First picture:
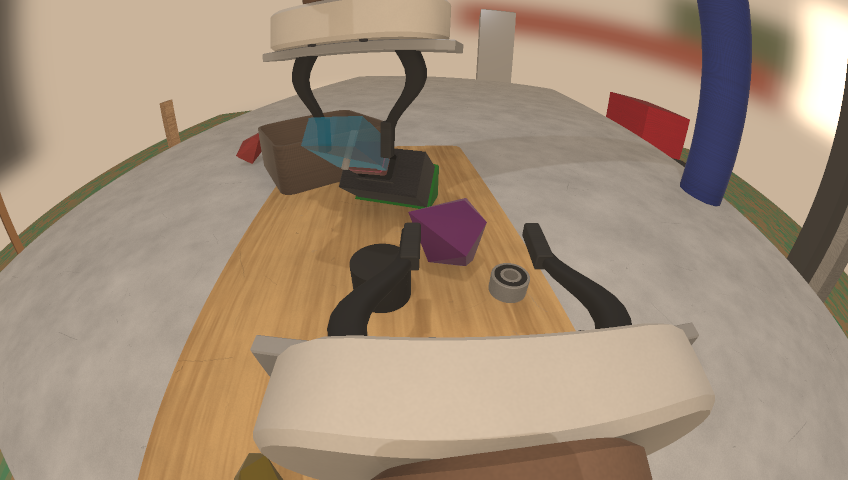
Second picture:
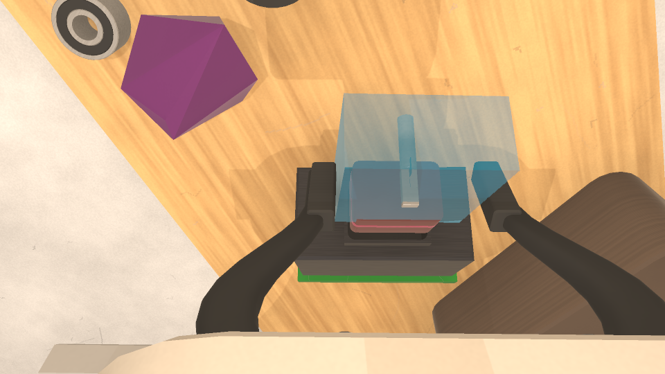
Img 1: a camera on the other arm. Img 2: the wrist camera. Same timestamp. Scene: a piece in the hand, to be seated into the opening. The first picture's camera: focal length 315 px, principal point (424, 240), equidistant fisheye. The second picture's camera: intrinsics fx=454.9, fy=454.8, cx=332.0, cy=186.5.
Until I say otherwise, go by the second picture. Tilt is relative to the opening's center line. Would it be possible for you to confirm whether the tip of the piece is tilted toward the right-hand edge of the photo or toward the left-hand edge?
It is tilted toward the left-hand edge.
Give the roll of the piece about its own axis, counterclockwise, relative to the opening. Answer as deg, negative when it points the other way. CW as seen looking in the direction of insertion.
+1
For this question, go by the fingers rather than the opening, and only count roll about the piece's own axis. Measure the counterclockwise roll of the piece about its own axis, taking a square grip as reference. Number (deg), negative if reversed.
+1
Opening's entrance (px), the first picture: (376, 165)
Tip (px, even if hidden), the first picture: (372, 162)
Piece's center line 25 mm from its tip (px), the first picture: (356, 150)
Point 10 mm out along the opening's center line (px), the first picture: (372, 161)
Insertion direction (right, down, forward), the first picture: [0.21, 0.08, 0.97]
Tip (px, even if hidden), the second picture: (389, 205)
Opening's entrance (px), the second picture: (386, 212)
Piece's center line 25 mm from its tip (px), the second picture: (402, 181)
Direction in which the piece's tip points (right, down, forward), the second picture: [-0.04, 0.33, 0.94]
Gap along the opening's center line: 8 mm
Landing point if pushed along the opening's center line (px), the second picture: (387, 212)
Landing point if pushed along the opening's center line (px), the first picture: (376, 165)
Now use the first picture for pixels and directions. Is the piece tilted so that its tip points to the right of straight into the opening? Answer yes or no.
yes
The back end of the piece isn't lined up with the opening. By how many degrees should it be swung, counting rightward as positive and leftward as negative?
+4°
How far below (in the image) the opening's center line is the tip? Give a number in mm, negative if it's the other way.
0
